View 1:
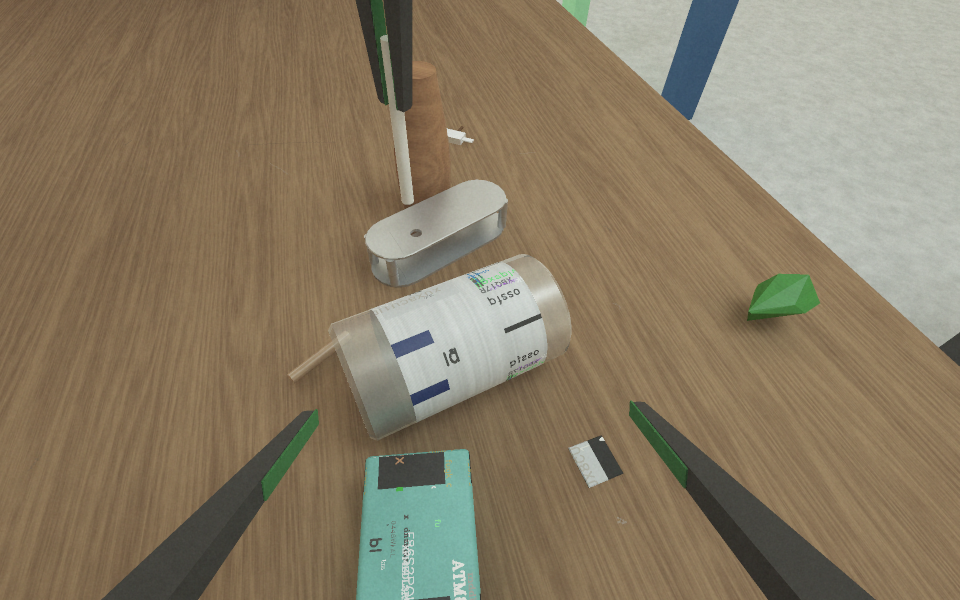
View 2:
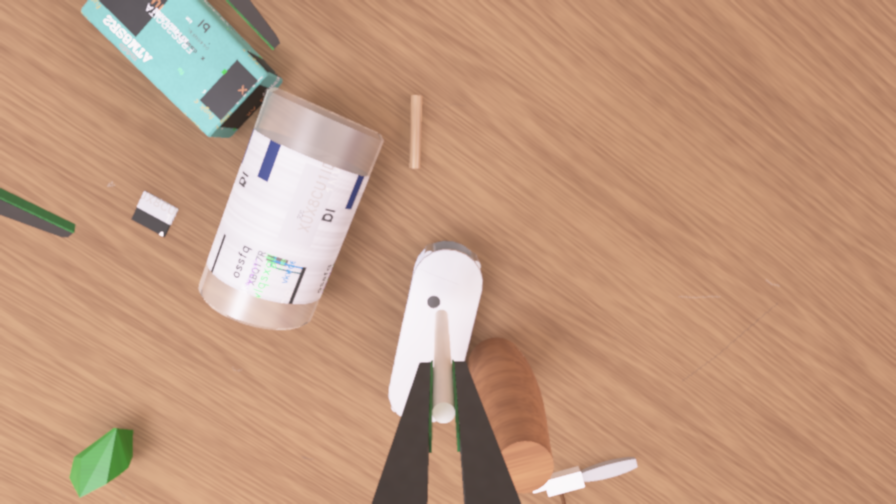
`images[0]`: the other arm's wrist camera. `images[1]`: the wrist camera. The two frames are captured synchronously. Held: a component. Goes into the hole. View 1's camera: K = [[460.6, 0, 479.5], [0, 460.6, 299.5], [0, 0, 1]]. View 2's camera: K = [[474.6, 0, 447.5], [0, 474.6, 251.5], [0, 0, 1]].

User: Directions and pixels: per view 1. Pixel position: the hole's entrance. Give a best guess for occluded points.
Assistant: [416, 233]

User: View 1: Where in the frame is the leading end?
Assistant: [407, 200]

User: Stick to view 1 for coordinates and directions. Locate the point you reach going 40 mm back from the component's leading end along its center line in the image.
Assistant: [398, 123]

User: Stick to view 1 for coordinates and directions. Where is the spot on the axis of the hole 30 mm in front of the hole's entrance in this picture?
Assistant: [410, 184]

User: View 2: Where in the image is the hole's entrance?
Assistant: [433, 302]

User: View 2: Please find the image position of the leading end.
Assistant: [441, 316]

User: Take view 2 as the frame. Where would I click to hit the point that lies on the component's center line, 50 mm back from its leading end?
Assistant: [442, 371]

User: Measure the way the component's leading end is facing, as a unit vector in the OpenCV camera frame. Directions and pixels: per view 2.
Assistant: [-0.02, -0.20, 0.98]

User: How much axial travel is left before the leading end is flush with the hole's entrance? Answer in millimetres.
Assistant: 18.8 mm

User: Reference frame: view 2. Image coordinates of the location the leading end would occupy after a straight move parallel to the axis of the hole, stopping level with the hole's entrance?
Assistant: [441, 301]

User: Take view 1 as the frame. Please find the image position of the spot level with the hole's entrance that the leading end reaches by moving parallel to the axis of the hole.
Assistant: [411, 230]

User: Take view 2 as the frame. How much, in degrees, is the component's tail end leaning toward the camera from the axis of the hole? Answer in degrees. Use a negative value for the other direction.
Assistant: 0

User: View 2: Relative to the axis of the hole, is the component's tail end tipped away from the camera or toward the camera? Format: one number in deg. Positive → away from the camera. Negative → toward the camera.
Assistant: 0
